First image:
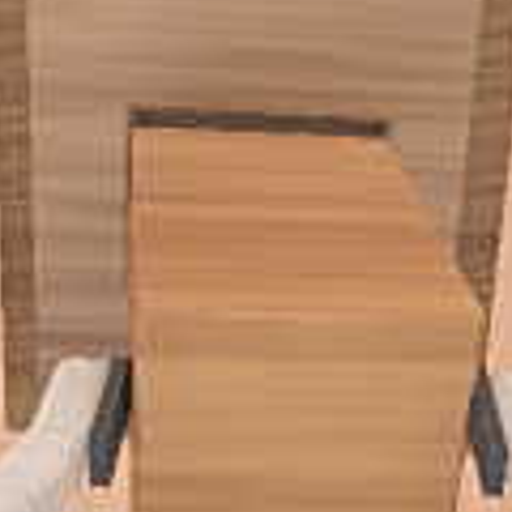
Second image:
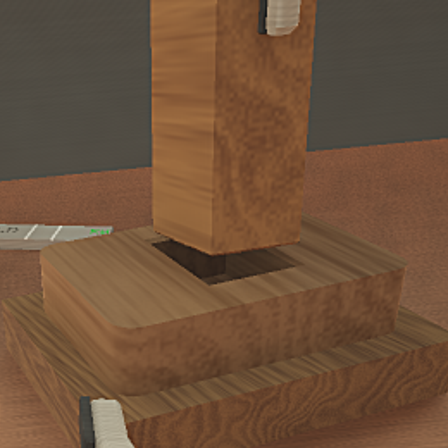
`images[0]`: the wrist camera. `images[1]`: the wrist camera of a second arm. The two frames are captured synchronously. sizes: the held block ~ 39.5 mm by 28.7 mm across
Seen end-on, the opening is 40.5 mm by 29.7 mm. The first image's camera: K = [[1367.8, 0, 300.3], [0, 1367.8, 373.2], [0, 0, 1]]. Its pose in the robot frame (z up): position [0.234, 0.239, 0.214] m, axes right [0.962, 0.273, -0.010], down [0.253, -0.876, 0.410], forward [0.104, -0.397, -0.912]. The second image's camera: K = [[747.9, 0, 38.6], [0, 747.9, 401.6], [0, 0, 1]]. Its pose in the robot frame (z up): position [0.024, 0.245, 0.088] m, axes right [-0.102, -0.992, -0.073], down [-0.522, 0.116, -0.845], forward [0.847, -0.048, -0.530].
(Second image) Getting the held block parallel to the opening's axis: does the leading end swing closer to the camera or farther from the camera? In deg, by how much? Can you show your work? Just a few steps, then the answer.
If it were straight, the held block would be seen about 70° from end-on
It's seen about 77° from end-on
Its tail end leans 77 - 70 = 7° farther from the camera, so its leading end points closer to the camera
Final answer: farther, 7°

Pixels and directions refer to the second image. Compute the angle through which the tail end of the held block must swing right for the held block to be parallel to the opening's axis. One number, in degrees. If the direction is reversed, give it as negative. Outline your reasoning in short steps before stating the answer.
Leading end at (221, 238)
50 mm back along its center line: (226, 62)
If it were straight, that would be at (231, 64)
The difference has a component of 5.5 px left
At about 3.67 px/mm, that's 5.5 / 3.67 = 1.5 mm
Its tail end leans asin(1.5 / 50) = 2° that way, so its leading end points right
Final answer: +2

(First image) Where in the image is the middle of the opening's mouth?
(257, 209)

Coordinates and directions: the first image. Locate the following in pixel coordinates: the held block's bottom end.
(254, 218)

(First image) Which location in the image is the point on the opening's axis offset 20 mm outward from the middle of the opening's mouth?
(252, 248)

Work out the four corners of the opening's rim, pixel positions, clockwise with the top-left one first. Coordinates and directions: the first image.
(134, 112), (387, 126), (373, 300), (133, 287)

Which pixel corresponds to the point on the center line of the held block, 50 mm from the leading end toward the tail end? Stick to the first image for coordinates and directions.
(287, 354)

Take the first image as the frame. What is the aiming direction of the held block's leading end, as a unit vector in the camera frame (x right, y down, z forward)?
[-0.12, -0.45, 0.88]

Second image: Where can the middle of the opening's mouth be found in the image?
(220, 251)

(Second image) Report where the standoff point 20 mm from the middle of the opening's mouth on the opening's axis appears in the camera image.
(223, 188)

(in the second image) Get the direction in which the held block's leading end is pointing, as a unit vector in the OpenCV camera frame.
[0.07, 0.91, 0.41]

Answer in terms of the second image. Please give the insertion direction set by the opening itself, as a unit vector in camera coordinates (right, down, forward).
[0.07, 0.84, 0.53]

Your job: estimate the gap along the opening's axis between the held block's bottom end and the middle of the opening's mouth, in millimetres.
4.5 mm

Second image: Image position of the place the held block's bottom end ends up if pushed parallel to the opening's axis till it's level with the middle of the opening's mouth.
(221, 251)

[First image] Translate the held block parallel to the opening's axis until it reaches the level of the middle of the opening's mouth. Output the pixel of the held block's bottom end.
(255, 209)
